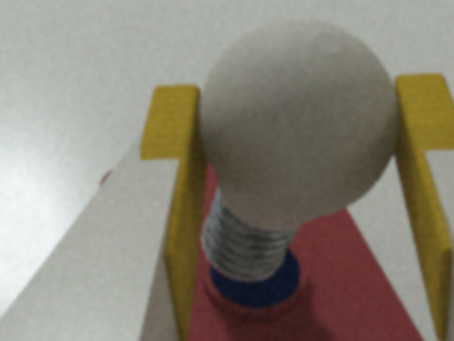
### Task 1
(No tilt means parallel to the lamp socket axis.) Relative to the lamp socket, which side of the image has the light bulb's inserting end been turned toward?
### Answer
Left
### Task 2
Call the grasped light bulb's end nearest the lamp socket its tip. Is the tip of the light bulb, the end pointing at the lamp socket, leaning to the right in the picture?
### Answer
No
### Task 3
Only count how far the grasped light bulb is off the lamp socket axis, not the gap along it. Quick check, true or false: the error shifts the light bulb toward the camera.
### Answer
False
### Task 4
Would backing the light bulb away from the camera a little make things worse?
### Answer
Yes
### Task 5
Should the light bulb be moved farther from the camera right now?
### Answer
No
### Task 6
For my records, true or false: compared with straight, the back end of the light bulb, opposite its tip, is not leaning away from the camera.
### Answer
True
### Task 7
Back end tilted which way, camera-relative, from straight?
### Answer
Toward the camera.
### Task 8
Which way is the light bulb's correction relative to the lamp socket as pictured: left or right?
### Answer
Right
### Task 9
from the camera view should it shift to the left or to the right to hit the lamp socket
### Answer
to the right
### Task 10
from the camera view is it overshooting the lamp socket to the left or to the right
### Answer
to the left
